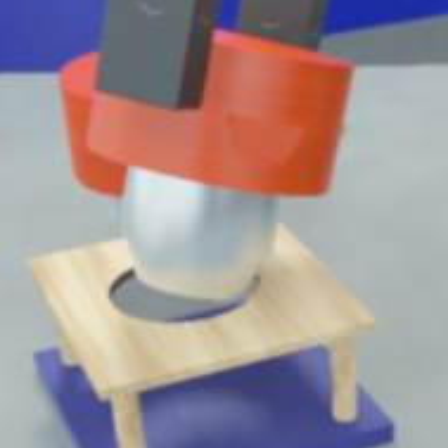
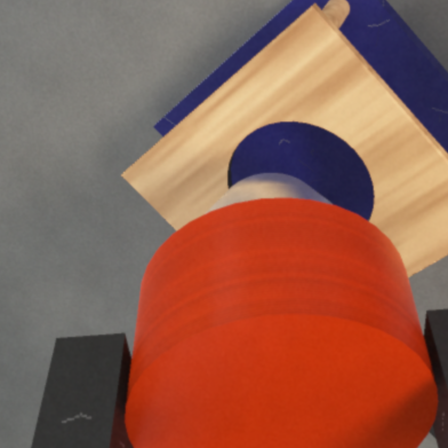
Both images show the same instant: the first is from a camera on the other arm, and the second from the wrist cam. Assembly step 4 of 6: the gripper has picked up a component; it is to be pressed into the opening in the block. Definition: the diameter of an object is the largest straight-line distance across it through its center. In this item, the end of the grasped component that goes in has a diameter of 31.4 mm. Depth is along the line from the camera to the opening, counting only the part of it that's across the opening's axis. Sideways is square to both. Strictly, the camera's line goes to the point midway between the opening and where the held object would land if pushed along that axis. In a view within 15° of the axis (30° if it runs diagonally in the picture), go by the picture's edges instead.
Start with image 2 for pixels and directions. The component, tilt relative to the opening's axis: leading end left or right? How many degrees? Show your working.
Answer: Leading end at (269, 212)
30 mm back along its center line: (277, 323)
If it were straight, that would be at (220, 303)
The difference has a component of 59.8 px right
At about 5.69 px/mm, that's 59.8 / 5.69 = 10.5 mm
Its tail end leans asin(10.5 / 30) = 20° that way, so its leading end points left
Answer: left, 20 degrees
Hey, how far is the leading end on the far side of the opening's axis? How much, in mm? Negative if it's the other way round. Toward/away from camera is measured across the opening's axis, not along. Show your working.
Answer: Image 2: leading end at (269, 212), opening at (299, 190)
Image 1: leading end at (189, 283), opening at (184, 286)
Let g be the gap along the axis, d the offset away from image 2's camera, and s the offset to the right in image 2
s ≈ -3.3 mm
In image 2 it looks 7.0 mm out along the axis: 0.56 g + 0.83 d + 0.02 s = 7.0
In image 1 it looks 0.4 mm out along the axis: 0.89 g - 0.36 d + 0.28 s = 0.4
Solving: g = 3.9 mm, d = 5.9 mm
Answer: 5.9
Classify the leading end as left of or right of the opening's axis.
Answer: left
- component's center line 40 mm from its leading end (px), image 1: (224, 88)
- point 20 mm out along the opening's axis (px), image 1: (174, 198)
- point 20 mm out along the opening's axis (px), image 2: (271, 244)
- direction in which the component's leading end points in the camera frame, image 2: [-0.07, -0.60, 0.79]
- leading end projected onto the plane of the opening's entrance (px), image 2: (274, 203)
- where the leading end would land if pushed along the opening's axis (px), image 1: (190, 300)
